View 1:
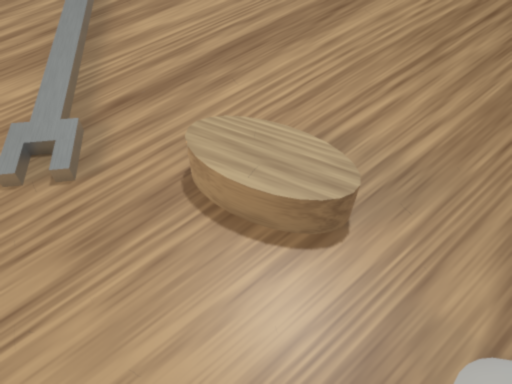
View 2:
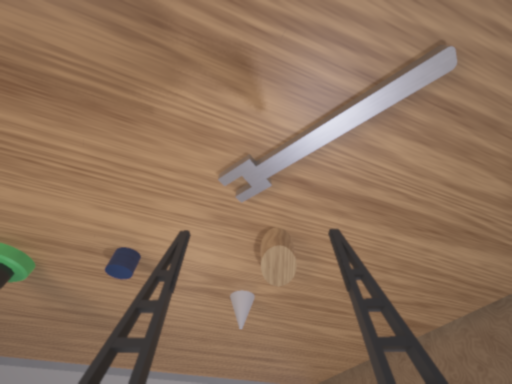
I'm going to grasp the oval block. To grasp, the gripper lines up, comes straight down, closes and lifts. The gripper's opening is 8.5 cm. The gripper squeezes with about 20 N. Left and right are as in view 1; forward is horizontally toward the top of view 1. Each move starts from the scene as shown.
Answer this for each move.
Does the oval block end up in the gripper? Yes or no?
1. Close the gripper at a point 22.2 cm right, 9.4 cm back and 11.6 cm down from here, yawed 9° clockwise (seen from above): No
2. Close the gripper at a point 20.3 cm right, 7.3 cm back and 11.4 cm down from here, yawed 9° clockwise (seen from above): Yes
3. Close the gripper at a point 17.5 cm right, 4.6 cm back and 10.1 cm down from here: Yes
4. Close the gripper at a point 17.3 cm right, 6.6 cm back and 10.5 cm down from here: Yes
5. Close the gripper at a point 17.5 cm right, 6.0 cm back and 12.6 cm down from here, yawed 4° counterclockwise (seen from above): Yes
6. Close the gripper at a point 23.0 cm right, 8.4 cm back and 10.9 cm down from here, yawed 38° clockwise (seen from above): No
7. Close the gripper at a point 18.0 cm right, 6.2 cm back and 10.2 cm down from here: Yes
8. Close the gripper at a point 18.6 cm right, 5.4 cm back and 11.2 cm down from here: Yes
